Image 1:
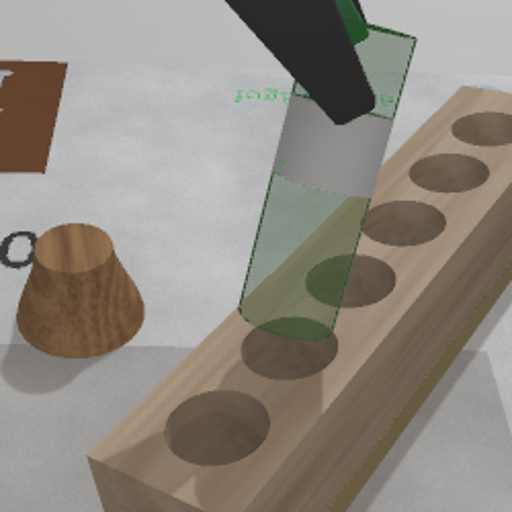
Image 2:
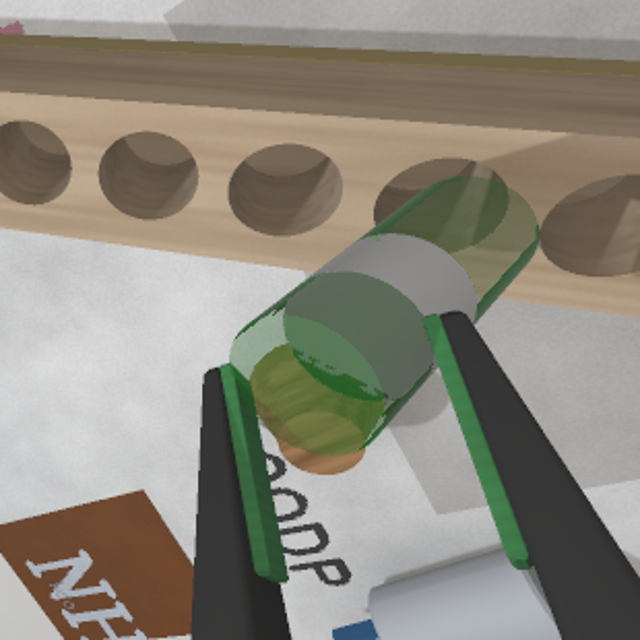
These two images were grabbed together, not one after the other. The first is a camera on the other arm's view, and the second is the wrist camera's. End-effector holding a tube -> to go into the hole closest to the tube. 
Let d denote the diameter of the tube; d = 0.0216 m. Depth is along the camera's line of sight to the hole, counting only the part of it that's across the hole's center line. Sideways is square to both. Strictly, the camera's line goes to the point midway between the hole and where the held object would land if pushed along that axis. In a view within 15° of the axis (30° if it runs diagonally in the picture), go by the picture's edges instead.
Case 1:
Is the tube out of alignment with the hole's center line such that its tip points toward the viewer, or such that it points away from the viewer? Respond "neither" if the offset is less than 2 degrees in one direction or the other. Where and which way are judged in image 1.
toward
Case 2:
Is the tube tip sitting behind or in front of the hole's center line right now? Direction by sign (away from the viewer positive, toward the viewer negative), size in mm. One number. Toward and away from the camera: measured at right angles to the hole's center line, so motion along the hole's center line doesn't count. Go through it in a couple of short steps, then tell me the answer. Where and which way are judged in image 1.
Image 1: tip at [284, 324], hole at [289, 347]
Image 2: tip at [468, 230], hole at [438, 208]
Let g be the gap along the axis, d the offset away from image 1's camera, and s the offset to the right in image 1
s ≈ -0.6 mm
In image 1 it looks 5.2 mm out along the axis: 0.77 g + 0.64 d = 5.2
In image 2 it looks 3.5 mm across the axis (right is positive): -0.99 d - 0.11 s = 3.5
Solving: g = 9.6 mm, d = -3.5 mm
Answer: -3.5
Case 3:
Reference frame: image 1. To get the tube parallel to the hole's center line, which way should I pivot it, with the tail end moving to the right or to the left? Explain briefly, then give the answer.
Tip at [284, 324]
50 mm back along its center line: [345, 94]
If it were straight, that would be at [263, 112]
The difference has a component of 87.4 px to the right
At about 5.2 px/mm, that's 87.4 / 5.2 = 16.8 mm
Its tail end leans asin(16.8 / 50) = 20° that way, so its tip points to the left
Answer: left
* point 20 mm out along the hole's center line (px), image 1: [282, 276]
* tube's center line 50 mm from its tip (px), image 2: [345, 344]
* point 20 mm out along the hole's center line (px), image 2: [455, 265]
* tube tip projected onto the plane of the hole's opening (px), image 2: [459, 204]
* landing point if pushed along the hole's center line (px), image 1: [287, 357]
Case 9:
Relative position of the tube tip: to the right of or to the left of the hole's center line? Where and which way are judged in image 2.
right
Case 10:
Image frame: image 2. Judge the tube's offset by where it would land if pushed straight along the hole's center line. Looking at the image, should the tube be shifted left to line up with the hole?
Yes
